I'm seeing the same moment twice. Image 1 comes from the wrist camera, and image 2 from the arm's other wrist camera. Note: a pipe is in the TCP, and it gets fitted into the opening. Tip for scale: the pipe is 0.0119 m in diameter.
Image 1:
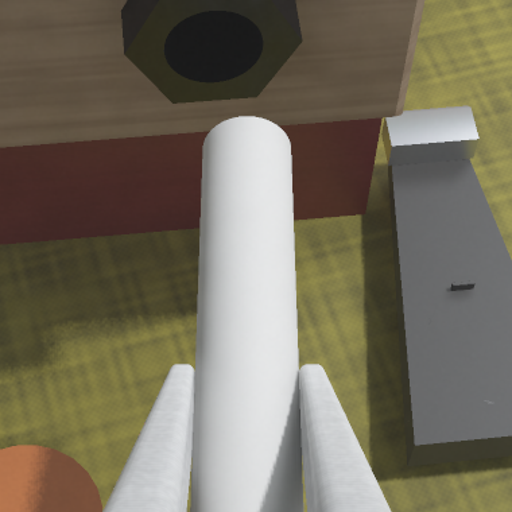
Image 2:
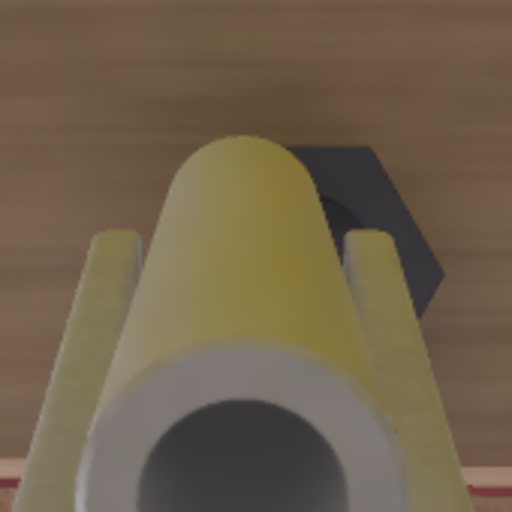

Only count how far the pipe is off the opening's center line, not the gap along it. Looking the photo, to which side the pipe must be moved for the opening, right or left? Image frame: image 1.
Left

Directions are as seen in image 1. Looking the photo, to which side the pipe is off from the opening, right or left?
Right

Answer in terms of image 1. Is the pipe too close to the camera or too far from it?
Too far

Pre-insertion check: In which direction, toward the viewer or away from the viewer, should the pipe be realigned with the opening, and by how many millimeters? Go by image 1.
Toward the viewer, 4.6 mm

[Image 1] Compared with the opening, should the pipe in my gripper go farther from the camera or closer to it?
It should go closer to the camera.

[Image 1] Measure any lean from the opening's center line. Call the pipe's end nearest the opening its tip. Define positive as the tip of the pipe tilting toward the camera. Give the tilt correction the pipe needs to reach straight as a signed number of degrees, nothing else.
10

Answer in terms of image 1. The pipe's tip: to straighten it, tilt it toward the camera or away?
Toward, by 10°.

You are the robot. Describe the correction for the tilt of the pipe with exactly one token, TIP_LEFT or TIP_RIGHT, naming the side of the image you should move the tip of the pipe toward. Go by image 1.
TIP_LEFT

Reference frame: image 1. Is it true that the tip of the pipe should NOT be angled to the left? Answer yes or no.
no
